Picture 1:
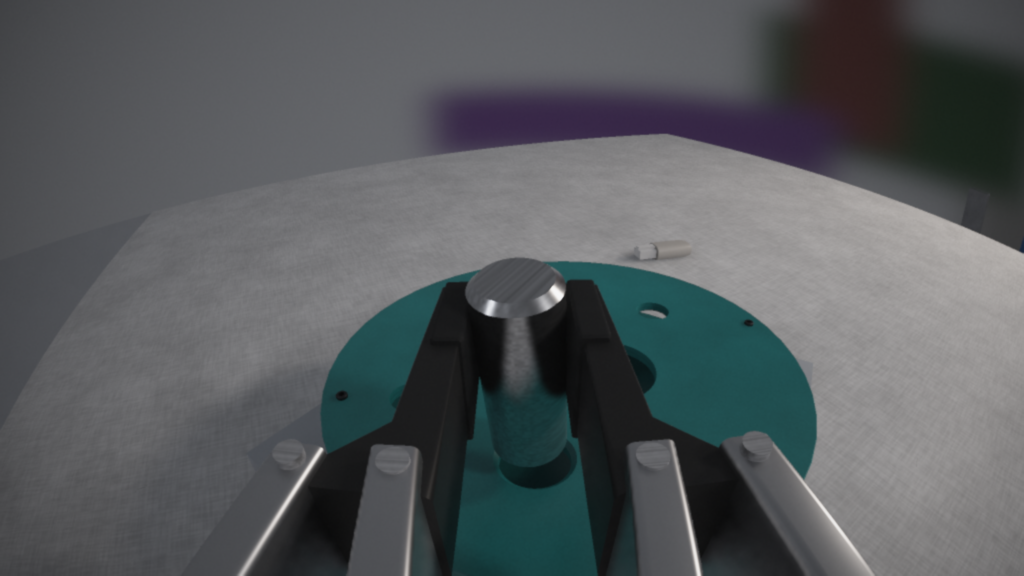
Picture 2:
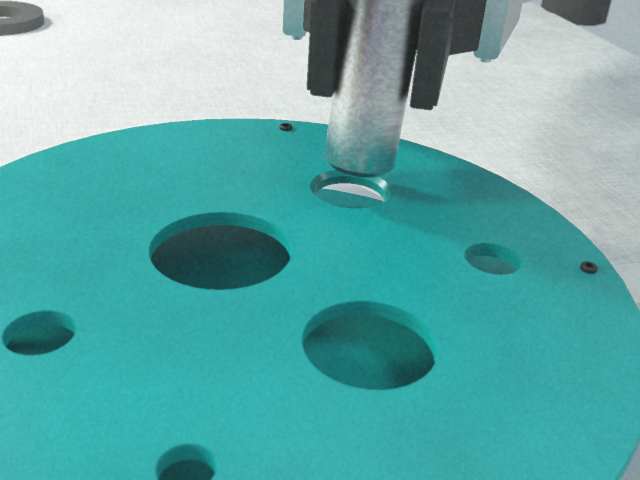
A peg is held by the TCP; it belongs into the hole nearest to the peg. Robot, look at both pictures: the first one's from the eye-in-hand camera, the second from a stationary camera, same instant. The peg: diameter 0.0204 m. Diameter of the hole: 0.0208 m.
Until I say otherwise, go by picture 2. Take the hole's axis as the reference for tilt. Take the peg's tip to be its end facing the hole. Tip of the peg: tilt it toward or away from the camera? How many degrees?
Away, 7°

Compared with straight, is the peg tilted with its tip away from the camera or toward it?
It's tilted with its tip toward the camera.

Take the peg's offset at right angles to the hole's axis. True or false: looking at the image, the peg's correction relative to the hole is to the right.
False

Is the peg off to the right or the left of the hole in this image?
The right

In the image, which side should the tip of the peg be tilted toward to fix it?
Right

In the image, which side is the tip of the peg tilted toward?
Left

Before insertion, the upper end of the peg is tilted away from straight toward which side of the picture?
Right
